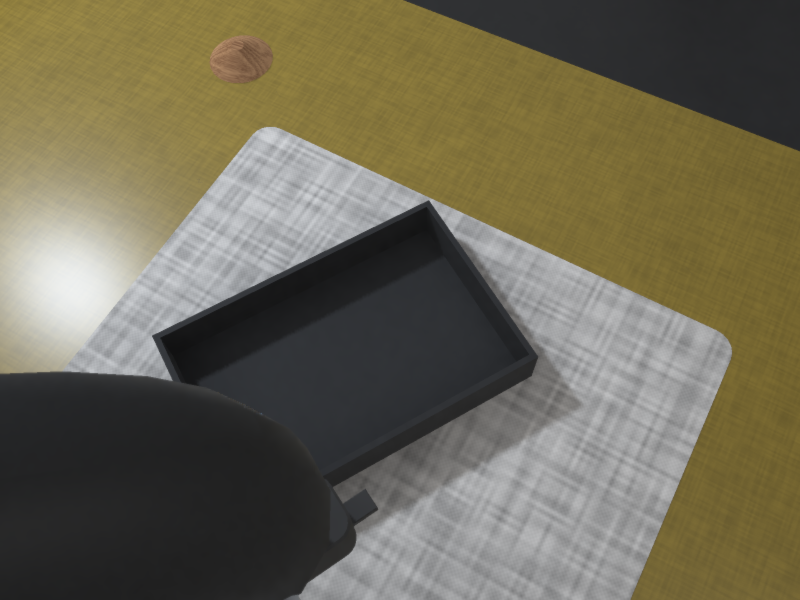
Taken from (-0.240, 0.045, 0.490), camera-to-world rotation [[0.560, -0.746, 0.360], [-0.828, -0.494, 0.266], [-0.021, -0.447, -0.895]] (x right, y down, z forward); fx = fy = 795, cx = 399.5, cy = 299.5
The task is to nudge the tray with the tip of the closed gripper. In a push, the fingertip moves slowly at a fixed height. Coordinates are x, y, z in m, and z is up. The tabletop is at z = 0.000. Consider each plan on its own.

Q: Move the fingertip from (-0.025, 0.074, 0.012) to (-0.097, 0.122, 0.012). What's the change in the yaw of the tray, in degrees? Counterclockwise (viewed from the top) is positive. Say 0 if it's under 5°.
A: -19

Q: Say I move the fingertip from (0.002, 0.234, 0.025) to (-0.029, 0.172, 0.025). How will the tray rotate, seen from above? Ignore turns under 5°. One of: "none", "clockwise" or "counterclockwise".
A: clockwise

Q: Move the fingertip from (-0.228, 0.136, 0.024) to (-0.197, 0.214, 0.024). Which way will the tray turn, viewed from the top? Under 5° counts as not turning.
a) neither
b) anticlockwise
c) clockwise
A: c

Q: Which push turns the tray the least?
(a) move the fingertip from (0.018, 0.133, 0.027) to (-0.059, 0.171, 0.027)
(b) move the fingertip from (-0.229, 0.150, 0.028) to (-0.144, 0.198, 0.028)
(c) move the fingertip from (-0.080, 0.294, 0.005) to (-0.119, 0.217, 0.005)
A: (a)
